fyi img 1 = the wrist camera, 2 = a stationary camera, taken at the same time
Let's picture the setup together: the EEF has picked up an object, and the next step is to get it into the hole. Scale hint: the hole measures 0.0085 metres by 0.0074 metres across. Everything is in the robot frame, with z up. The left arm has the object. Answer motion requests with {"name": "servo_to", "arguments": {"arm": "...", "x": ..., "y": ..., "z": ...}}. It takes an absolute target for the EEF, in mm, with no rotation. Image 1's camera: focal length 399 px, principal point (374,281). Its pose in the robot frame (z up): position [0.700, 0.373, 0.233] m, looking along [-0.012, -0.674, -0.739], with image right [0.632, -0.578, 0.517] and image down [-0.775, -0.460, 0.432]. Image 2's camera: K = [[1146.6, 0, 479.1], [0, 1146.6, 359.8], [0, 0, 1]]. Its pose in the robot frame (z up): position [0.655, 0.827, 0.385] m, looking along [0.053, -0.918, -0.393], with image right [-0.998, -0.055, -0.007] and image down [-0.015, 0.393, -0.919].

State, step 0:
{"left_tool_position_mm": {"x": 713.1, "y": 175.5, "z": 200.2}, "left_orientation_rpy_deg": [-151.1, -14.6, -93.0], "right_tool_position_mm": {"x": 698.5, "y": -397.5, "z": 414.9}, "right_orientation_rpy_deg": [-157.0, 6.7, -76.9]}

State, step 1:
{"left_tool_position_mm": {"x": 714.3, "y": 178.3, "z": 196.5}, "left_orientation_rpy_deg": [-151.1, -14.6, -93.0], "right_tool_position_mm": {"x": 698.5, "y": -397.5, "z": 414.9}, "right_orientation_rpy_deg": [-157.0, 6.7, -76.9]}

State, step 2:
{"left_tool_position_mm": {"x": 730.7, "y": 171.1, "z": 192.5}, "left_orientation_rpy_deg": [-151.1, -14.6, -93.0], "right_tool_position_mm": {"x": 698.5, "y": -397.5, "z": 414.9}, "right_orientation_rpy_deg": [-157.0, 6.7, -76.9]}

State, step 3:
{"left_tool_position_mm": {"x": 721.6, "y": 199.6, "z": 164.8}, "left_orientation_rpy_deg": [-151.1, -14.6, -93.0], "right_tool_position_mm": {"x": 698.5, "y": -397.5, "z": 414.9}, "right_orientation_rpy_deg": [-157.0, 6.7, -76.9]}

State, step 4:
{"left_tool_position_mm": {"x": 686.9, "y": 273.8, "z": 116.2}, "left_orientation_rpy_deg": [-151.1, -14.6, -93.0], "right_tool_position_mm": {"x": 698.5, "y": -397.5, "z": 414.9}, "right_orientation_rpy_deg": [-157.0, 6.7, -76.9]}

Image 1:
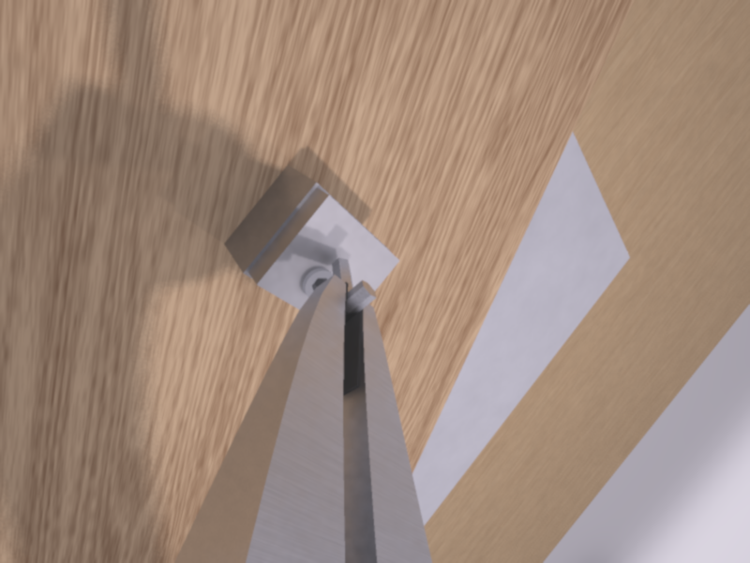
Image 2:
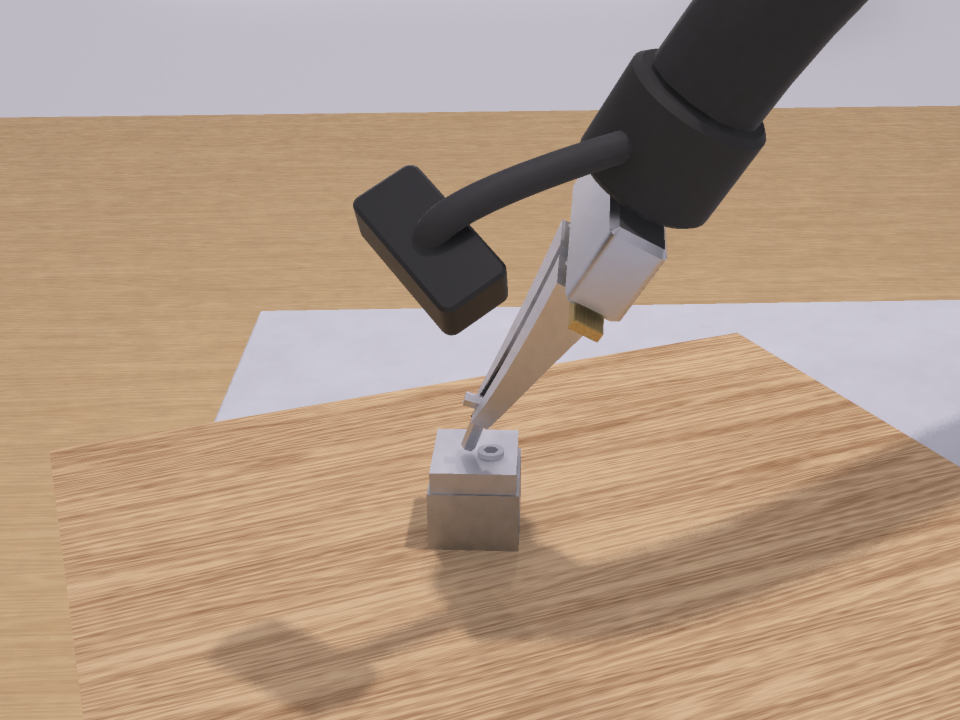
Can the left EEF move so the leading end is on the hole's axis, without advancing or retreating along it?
{"name": "servo_to", "arguments": {"arm": "left", "x": 674.2, "y": 274.2, "z": 116.2}}
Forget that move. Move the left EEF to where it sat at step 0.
{"name": "servo_to", "arguments": {"arm": "left", "x": 713.1, "y": 175.5, "z": 200.2}}
